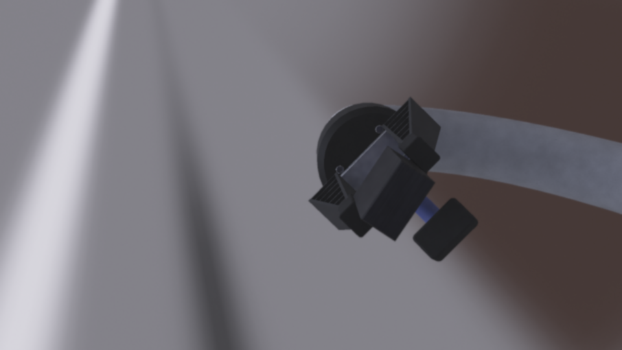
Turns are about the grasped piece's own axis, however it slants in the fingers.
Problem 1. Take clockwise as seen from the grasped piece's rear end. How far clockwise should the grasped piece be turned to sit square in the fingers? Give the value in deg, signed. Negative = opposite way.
-11
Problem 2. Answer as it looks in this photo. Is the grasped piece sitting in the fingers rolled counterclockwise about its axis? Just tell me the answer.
Yes
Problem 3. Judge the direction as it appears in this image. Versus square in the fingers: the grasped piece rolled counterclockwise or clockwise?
Counterclockwise
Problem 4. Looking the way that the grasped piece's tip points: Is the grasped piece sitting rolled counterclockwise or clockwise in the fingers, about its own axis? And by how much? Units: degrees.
Clockwise, 11°
